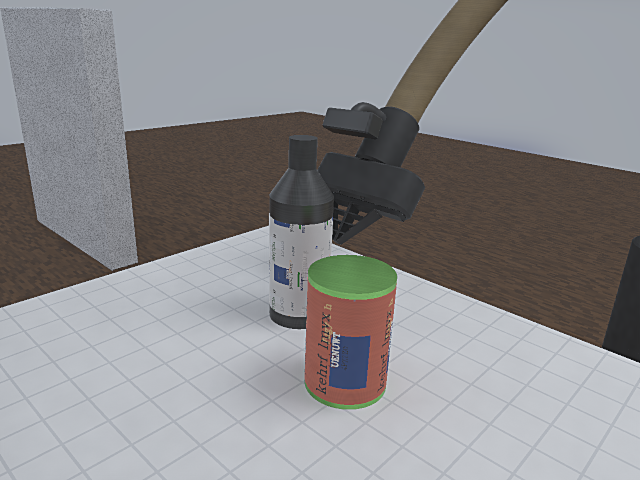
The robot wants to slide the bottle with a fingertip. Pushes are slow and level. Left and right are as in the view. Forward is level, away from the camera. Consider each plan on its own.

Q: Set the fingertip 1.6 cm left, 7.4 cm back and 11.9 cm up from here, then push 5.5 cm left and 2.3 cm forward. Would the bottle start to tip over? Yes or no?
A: Yes

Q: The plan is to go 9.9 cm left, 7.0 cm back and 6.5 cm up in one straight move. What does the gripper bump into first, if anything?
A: The bottle
